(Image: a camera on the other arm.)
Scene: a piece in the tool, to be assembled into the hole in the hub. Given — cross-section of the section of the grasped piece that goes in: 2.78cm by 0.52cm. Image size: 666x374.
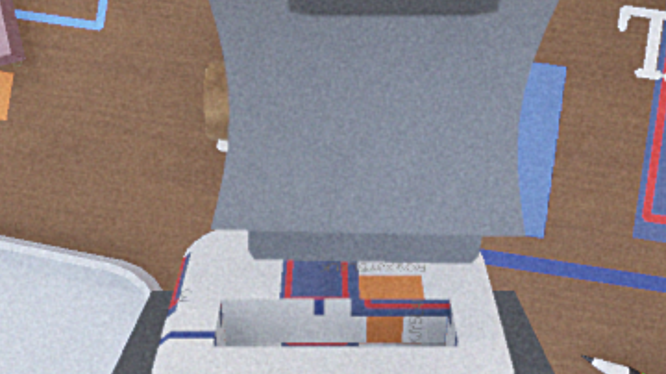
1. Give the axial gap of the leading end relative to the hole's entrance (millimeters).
12.1
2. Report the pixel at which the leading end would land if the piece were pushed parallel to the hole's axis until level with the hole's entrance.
(360, 322)
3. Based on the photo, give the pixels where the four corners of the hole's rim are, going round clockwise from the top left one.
(221, 298), (450, 298), (459, 346), (211, 346)
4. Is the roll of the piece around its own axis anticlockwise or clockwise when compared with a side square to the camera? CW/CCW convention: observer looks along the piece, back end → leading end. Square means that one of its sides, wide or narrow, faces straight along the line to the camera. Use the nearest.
anticlockwise
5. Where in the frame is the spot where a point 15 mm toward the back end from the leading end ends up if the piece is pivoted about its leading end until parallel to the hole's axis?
(365, 144)
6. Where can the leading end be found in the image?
(362, 249)
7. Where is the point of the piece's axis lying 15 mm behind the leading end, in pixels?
(368, 143)
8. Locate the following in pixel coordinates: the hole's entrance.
(335, 321)
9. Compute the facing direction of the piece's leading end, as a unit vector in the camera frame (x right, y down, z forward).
[-0.03, 0.86, 0.51]
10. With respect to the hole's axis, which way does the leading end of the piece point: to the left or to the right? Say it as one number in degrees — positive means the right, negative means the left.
-1
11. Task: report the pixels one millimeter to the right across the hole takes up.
7.5
